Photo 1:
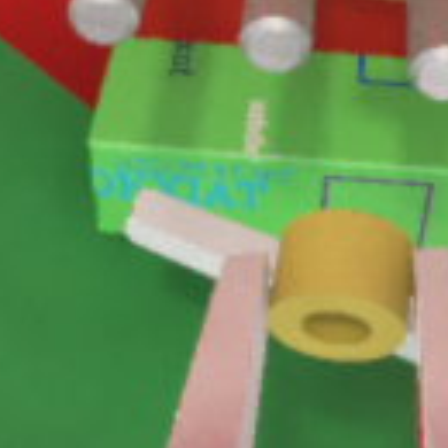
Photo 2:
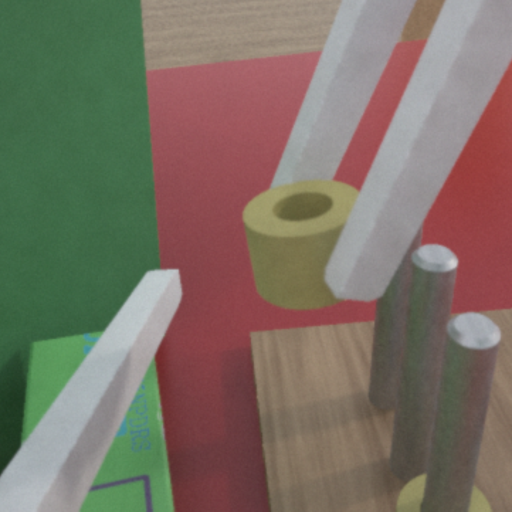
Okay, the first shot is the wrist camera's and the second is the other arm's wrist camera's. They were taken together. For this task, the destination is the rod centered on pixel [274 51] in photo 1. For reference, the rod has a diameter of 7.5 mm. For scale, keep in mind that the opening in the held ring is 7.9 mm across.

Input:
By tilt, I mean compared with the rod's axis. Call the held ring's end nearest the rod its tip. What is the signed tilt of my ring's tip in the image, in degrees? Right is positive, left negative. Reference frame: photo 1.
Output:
4.5°

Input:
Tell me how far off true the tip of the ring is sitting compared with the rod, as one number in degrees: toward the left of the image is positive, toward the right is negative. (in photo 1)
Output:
-4.5°

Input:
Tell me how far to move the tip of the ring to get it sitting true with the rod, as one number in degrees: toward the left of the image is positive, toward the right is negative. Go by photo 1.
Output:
4.5°

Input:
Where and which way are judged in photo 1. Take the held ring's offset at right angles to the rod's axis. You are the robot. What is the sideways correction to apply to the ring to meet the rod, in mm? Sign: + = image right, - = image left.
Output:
-9.4 mm

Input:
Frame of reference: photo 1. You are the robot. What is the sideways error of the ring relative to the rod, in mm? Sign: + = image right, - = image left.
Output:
+9.4 mm

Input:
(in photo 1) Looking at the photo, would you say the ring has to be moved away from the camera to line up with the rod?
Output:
No

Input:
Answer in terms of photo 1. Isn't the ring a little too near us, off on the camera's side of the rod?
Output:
No

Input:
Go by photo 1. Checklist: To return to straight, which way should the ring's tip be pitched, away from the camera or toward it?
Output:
The tip should be pitched 8.1° away from the camera.

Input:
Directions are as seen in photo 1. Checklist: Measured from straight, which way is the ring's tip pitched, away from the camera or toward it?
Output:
The tip is pitched 8.1° toward the camera.
